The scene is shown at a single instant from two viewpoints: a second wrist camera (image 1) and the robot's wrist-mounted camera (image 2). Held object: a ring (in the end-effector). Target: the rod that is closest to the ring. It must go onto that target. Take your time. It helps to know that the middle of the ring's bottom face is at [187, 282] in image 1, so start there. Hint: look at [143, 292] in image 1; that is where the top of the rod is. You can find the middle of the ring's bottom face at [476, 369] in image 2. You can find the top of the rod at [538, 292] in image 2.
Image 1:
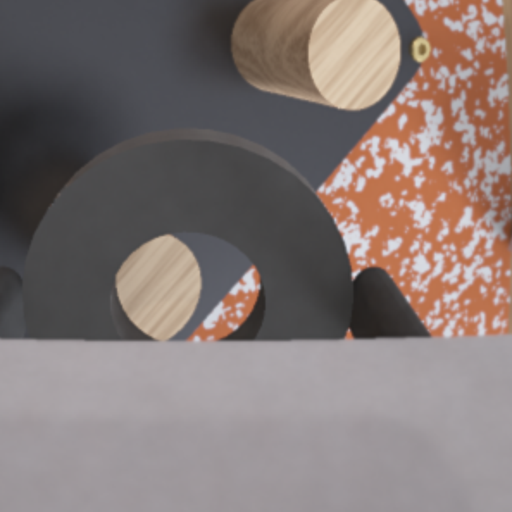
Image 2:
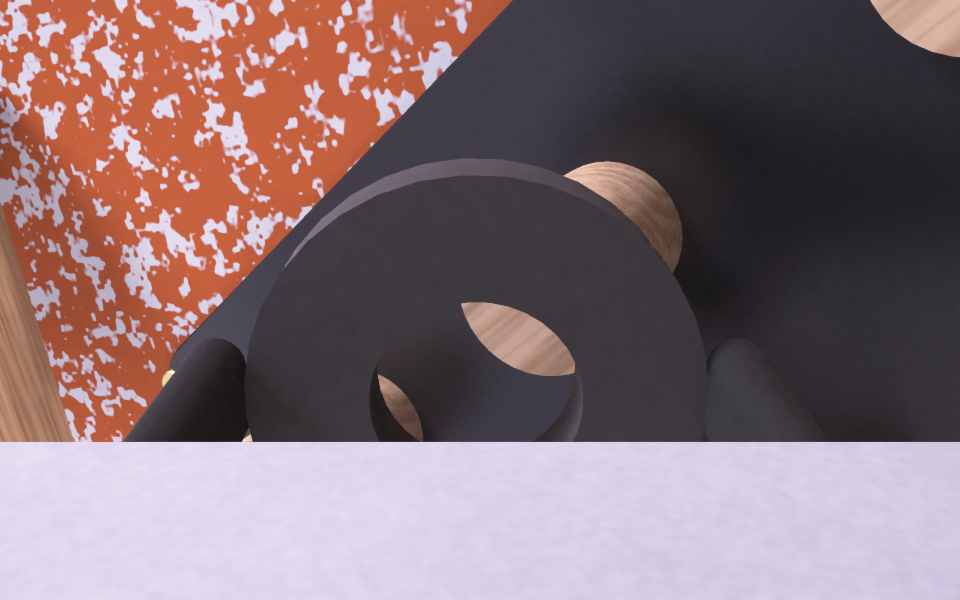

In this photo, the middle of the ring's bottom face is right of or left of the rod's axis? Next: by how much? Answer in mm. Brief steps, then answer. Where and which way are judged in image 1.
Leading end at [187, 282], rod at [143, 292]
Gap along the axis ≈ 12.9 mm
Pushed straight on, it lands at [159, 257]
Its miss has a component of 16.2 px right
Scale that way ≈ 5.08 px/mm
Offset = 16.2 / 5.08 = 3.2 mm
Final answer: 3.2 mm right
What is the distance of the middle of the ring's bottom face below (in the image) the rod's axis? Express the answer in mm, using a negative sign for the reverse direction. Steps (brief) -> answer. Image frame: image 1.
Leading end at [187, 282], rod at [143, 292]
Gap along the axis ≈ 12.9 mm
Pushed straight on, it lands at [159, 257]
Its miss has a component of 32.0 px up in the image
Scale that way ≈ 5.0 px/mm
Offset = 32.0 / 5.0 = 6.4 mm
Final answer: -6.4
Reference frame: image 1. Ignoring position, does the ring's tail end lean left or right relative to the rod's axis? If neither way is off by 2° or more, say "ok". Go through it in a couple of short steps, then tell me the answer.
Leading end at [187, 282]
10 mm back along its center line: [187, 306]
If it were straight, that would be at [214, 304]
The difference has a component of 24.2 px left
At about 5.89 px/mm, that's 24.2 / 5.89 = 4.1 mm
Its tail end leans asin(4.1 / 10) = 24° that way, so its leading end points right
Final answer: left
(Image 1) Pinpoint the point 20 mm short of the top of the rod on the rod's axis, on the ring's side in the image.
[187, 336]
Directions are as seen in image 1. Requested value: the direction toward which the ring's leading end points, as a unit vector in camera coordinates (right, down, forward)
[0.00, -0.32, 0.95]
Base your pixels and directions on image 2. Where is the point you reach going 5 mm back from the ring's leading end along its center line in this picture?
[476, 386]
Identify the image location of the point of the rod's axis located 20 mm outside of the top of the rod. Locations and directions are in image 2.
[476, 344]
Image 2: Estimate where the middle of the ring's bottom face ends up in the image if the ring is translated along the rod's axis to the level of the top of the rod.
[515, 334]
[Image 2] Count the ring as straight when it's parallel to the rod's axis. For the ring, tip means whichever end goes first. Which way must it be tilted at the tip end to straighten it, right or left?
right
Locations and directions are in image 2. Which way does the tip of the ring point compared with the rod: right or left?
Left
